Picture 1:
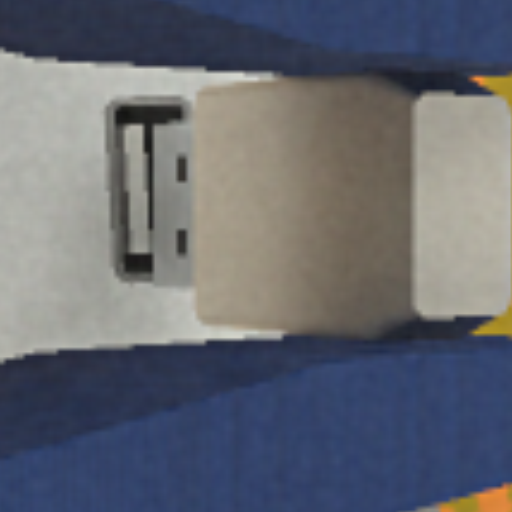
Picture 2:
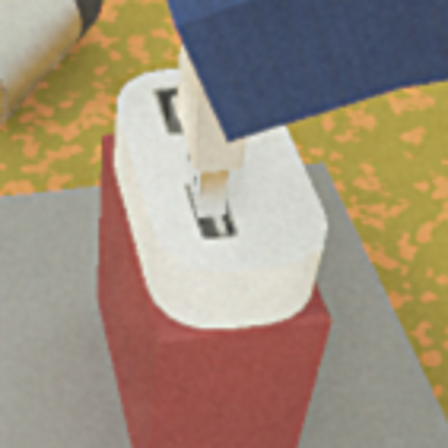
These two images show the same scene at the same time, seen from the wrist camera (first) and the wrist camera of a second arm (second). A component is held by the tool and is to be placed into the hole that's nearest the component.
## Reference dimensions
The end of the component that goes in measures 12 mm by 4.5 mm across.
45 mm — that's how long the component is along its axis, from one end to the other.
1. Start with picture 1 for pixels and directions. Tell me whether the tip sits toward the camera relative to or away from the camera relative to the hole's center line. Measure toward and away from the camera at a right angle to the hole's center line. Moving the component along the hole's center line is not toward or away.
Away
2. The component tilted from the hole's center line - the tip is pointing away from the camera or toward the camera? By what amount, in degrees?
Toward, 2 deg
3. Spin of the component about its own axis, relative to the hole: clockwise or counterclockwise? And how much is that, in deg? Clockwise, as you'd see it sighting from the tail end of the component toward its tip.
Clockwise, 3 deg
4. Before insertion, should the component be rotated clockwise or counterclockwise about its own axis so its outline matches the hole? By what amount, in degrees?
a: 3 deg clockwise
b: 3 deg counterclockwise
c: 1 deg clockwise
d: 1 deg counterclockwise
b
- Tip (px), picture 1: [183, 205]
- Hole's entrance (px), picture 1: [153, 189]
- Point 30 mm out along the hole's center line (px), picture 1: [309, 187]
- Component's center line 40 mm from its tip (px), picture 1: [428, 205]
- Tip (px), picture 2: [204, 191]
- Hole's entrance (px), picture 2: [210, 209]
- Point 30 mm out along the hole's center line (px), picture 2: [230, 65]
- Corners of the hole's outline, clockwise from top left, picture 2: [187, 185], [216, 182], [235, 234], [205, 237]
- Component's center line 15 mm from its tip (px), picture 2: [210, 122]
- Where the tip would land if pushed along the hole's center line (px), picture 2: [202, 204]
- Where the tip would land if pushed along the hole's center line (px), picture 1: [169, 205]
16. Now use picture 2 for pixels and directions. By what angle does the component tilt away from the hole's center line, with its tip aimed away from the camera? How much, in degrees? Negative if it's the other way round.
+1
